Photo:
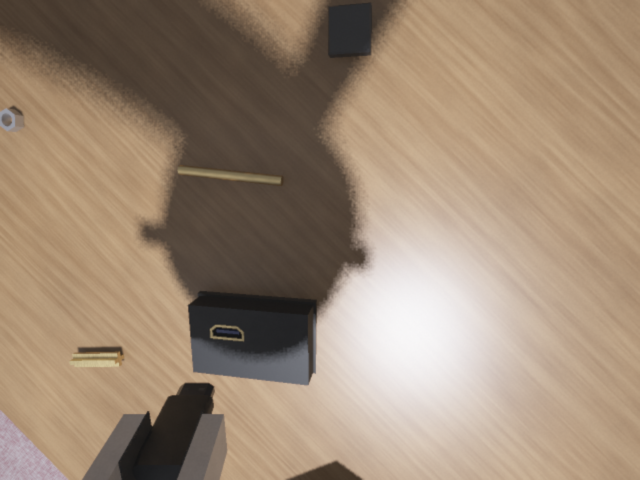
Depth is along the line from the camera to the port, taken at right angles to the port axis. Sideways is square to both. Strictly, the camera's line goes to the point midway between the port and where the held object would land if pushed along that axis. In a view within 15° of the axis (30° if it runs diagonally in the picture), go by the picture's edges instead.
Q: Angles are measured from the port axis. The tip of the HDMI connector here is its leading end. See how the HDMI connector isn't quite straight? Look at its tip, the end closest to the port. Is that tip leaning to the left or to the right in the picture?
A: Left

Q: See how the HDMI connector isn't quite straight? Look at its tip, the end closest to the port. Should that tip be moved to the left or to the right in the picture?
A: Right

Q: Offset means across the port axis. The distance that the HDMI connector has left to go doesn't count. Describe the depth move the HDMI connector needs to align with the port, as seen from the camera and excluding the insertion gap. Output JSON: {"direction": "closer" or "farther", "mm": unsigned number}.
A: {"direction": "closer", "mm": 10.1}

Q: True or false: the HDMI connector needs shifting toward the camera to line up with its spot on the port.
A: True
